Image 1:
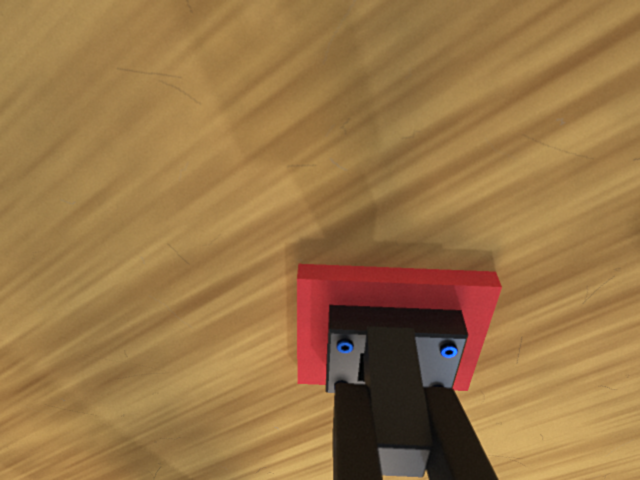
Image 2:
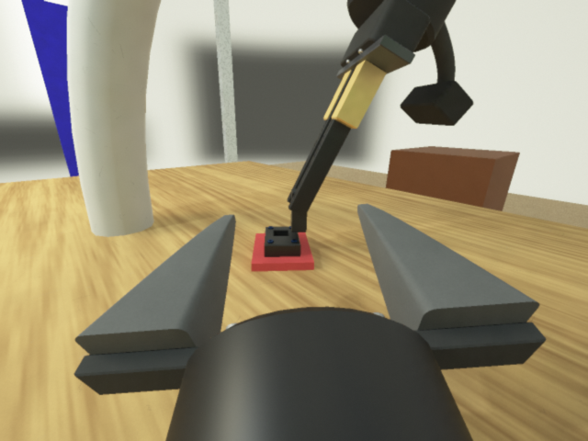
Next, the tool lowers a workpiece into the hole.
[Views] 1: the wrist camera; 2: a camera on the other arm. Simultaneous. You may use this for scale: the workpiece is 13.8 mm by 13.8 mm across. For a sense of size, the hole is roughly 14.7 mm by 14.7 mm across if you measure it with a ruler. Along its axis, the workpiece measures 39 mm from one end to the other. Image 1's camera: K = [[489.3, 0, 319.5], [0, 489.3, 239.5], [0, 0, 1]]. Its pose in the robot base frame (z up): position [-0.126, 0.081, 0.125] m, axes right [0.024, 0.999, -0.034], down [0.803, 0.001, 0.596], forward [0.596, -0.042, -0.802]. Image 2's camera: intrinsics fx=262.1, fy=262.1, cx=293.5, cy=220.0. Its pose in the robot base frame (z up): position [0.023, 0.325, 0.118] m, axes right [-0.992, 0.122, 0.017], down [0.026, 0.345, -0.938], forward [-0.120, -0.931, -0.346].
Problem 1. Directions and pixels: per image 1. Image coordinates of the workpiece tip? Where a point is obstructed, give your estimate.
(387, 341)

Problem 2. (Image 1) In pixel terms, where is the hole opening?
(381, 368)

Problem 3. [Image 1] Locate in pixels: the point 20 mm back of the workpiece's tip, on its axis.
(393, 397)

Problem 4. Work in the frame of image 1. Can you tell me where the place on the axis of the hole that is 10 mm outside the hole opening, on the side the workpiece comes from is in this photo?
(383, 394)

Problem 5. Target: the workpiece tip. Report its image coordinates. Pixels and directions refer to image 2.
(298, 230)

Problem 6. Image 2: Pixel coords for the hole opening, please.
(280, 233)

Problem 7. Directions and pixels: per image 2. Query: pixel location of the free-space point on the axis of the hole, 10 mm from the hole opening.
(280, 223)

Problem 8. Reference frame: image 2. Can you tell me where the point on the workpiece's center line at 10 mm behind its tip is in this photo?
(298, 220)

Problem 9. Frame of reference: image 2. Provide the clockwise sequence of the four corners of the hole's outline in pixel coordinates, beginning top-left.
(273, 230), (288, 230), (289, 236), (273, 236)

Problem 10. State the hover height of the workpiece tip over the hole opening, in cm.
0.31

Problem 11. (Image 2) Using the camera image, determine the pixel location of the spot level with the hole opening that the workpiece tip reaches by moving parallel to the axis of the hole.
(298, 233)

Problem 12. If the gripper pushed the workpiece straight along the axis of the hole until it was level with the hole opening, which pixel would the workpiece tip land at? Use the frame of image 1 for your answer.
(387, 333)

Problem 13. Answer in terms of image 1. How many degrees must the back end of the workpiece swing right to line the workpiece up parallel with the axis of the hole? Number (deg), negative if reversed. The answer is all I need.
0

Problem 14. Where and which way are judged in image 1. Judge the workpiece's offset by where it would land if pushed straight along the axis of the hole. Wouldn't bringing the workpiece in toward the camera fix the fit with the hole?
No

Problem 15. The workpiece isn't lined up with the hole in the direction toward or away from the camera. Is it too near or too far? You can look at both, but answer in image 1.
Too near

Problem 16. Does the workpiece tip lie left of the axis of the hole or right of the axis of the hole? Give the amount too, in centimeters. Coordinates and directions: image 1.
0.29 cm right

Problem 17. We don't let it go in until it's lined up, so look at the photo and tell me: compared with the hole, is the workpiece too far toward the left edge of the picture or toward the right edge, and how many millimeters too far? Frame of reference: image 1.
Toward the right edge, 2.9 mm
